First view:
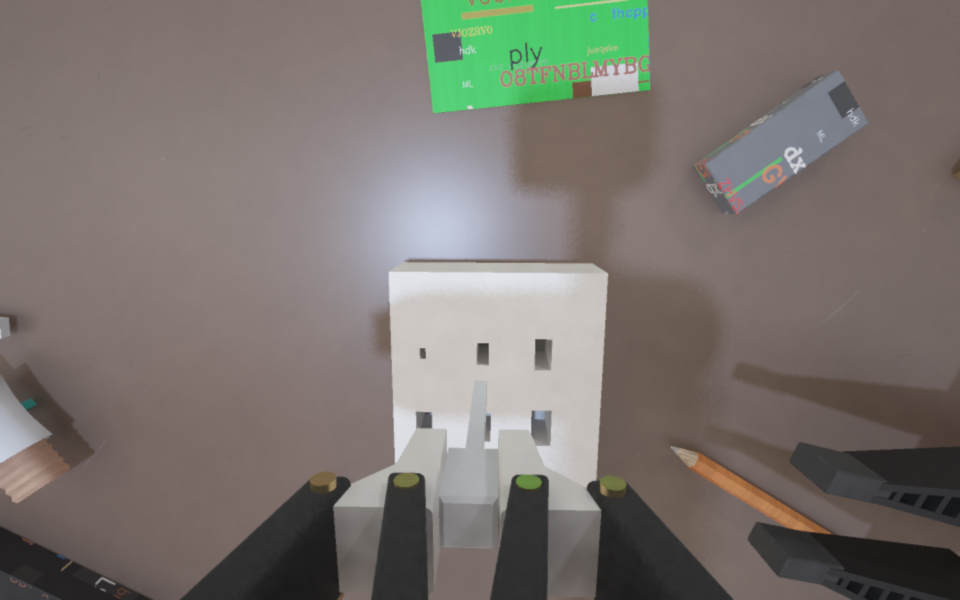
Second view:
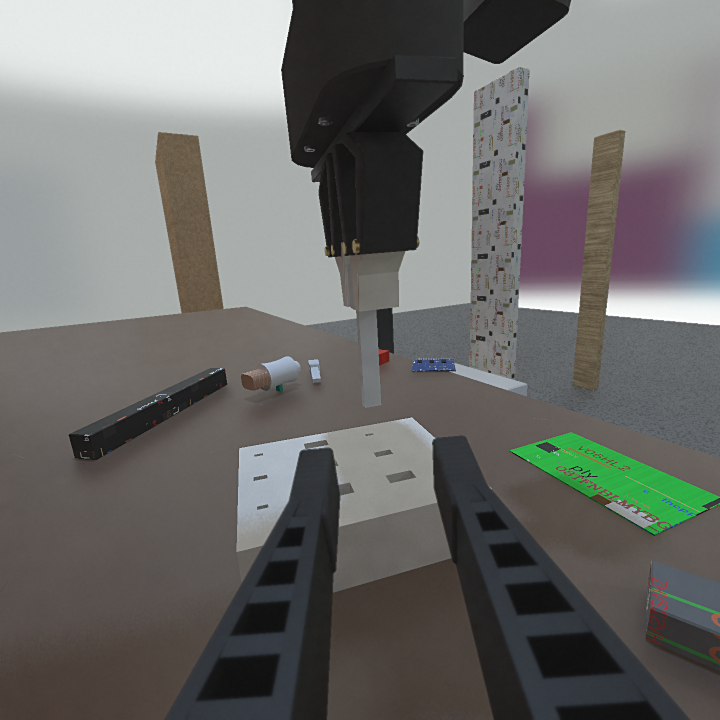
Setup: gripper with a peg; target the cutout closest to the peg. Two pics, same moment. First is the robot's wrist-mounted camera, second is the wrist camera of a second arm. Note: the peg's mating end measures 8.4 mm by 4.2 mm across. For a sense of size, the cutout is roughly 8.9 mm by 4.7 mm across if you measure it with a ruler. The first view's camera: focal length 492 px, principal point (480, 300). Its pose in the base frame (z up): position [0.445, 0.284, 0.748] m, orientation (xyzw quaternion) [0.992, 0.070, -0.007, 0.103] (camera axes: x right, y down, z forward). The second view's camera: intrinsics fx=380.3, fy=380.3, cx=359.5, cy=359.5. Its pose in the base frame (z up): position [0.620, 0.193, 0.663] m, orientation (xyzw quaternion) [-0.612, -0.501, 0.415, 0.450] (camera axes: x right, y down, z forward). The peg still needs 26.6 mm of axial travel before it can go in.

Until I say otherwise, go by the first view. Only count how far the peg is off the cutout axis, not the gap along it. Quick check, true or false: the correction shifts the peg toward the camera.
True
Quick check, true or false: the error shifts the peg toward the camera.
False
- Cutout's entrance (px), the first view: (482, 354)
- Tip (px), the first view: (480, 392)
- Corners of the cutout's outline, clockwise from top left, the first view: (476, 342), (489, 343), (488, 365), (476, 365)
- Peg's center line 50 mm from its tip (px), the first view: (472, 476)
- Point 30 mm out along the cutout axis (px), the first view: (480, 382)
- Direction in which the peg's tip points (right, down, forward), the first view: [0.04, -0.21, 0.98]
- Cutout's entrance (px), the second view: (383, 453)
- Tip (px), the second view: (371, 405)
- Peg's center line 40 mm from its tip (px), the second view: (366, 323)
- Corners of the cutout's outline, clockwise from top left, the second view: (373, 452), (389, 449), (393, 453), (376, 457)
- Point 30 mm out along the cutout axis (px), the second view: (380, 397)
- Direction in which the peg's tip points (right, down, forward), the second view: [0.06, 0.97, 0.24]
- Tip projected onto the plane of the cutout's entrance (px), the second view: (374, 454)
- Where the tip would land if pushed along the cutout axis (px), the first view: (482, 365)
